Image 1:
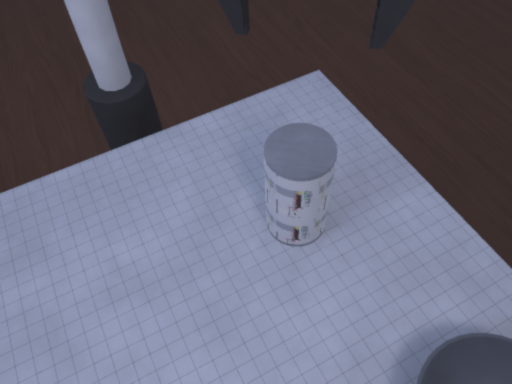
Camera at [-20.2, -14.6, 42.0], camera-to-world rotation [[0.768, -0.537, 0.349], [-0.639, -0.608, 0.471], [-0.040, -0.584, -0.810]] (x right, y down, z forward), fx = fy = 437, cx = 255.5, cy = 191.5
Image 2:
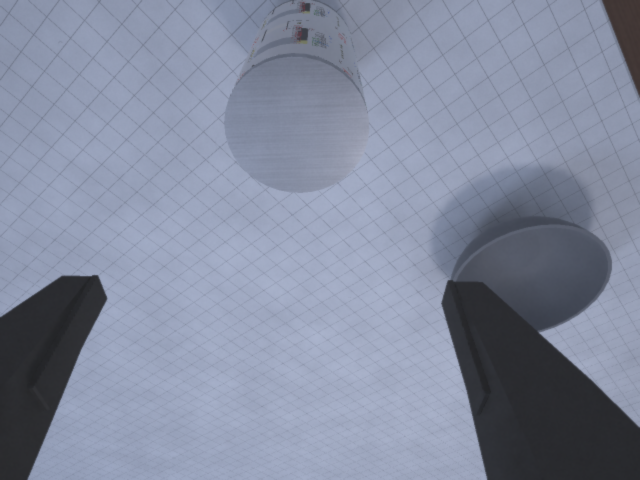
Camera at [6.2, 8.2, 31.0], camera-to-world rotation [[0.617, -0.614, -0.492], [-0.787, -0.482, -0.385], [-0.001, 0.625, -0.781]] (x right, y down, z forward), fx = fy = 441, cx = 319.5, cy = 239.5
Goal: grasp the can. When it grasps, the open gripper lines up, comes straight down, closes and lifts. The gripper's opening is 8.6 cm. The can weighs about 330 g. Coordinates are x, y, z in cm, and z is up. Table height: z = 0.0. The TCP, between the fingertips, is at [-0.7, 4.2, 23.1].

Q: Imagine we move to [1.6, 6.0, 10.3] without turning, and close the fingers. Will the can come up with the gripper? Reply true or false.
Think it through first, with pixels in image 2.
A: Open fingertips: [197, 31] and [394, 35]
Their height above the table: 10.3 cm
Way in: clear.
The fingers overlap it by 1.3 cm from their tips.
They meet a corner or a slope.
That's too steep for friction to hold.
Answer: false

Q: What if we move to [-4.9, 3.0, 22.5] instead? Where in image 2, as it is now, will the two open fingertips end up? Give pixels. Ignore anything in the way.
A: [100, 364] and [369, 367]

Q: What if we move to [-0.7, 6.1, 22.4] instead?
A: [40, 234] and [387, 240]
